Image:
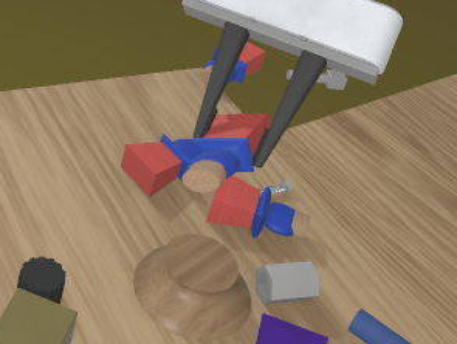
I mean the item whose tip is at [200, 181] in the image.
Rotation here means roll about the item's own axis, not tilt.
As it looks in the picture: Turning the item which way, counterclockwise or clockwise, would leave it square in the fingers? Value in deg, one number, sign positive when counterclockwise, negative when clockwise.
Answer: -25
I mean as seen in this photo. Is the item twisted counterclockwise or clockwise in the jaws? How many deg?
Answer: Counterclockwise, 25°
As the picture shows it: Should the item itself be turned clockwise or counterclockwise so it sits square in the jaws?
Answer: Clockwise
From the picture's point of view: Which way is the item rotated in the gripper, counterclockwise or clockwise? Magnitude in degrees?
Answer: Counterclockwise, 25°
